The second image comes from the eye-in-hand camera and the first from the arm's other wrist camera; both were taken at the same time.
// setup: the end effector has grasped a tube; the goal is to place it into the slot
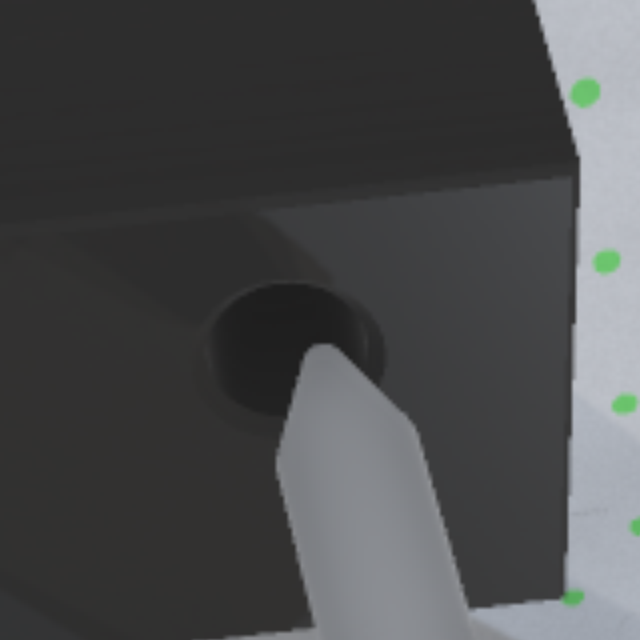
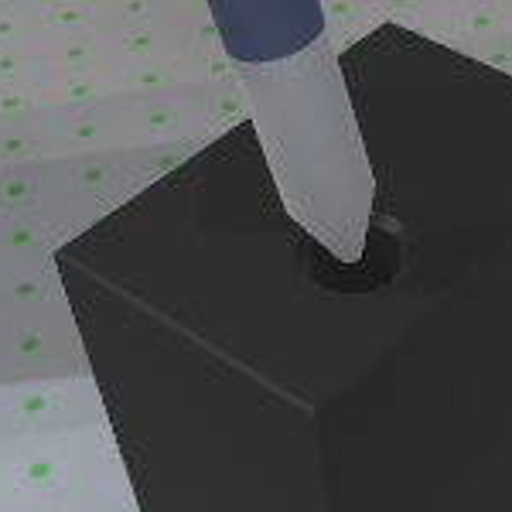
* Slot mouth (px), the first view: (289, 362)
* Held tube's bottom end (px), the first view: (321, 357)
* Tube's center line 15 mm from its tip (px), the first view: (374, 556)
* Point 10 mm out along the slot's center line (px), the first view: (303, 476)
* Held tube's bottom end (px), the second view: (350, 255)
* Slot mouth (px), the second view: (354, 250)
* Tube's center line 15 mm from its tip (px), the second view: (306, 126)
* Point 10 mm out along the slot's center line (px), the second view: (344, 168)
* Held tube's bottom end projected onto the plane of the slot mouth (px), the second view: (352, 268)
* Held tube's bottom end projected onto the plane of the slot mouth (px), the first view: (318, 339)

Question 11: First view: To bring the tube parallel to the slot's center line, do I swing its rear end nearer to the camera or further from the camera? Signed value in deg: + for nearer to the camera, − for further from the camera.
8

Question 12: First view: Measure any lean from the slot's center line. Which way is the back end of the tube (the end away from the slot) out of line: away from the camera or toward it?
Away from the camera

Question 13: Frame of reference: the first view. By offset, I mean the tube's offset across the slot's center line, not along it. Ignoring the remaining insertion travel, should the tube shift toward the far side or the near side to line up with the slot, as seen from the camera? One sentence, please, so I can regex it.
It should shift toward the far side.

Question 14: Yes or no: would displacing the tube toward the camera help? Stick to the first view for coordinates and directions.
No

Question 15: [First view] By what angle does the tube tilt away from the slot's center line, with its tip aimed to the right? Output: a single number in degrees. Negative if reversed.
-5

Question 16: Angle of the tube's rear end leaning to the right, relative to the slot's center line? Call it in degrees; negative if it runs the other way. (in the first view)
5

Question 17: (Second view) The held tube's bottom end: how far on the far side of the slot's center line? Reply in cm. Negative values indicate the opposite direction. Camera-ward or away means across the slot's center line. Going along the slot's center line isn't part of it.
-0.2

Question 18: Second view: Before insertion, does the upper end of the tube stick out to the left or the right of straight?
left

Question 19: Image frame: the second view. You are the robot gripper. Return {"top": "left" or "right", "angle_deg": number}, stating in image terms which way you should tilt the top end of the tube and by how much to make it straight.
{"top": "right", "angle_deg": 9}
